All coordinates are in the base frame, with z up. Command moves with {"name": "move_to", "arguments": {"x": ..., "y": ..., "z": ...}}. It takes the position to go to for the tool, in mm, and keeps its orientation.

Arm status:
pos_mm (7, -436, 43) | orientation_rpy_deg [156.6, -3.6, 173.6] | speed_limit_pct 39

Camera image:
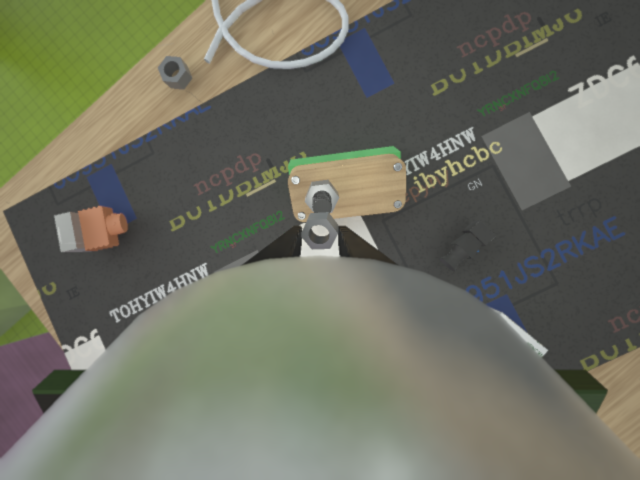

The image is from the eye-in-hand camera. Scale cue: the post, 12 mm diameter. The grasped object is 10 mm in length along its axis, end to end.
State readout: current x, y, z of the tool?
(7, -436, 43)
